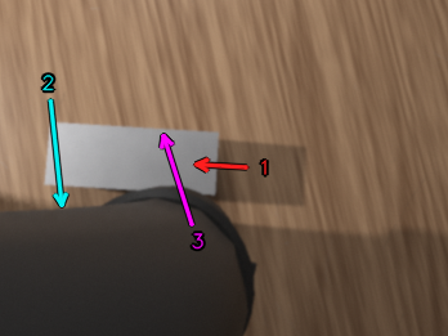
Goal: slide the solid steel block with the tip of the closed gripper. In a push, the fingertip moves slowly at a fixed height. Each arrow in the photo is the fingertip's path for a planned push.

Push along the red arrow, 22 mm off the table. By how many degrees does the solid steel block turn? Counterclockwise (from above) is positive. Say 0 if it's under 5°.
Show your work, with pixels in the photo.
The push goes from [246, 167] to [196, 164].
In the photo, it goes mostly left.
The center of mass is at [138, 159].
The push's line passes through the center of mass.
Pushing left, through the center of mass, slides it with almost no turn.
Answer: 0
